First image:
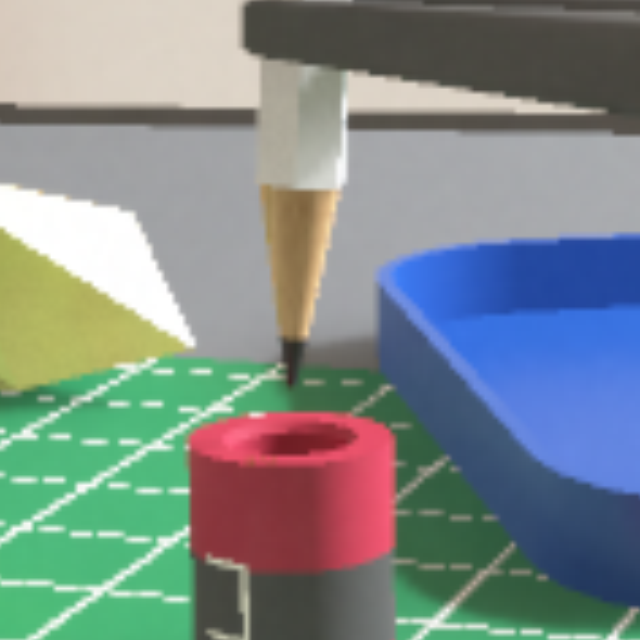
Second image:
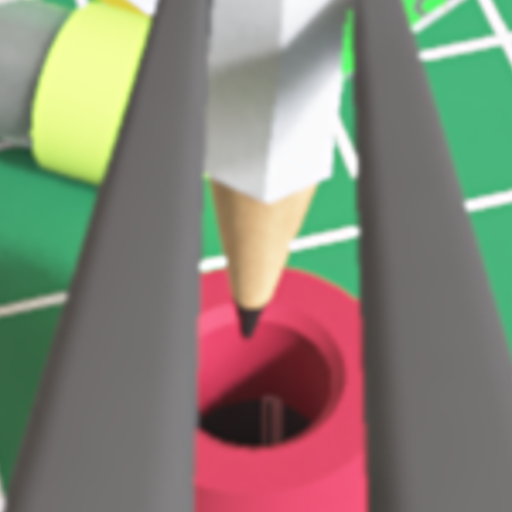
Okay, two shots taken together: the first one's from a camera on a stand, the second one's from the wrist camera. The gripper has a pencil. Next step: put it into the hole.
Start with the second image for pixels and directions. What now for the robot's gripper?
Tilt the pencil's back end 4° left, pivoting on its leading end. Then guide it straight in.
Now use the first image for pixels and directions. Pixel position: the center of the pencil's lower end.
(291, 386)
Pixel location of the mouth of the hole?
(290, 437)
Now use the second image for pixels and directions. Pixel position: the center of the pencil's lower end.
(246, 334)
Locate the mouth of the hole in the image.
(253, 374)
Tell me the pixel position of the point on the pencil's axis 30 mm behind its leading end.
(269, 87)
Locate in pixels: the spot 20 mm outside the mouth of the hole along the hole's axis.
(251, 217)
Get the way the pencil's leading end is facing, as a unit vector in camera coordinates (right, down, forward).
[-0.07, 0.72, 0.70]
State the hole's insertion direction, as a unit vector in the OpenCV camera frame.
[0.00, 0.74, 0.68]
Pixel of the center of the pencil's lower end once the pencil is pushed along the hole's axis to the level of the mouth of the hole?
(247, 381)
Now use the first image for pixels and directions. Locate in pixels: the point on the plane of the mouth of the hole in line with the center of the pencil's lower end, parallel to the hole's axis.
(292, 439)
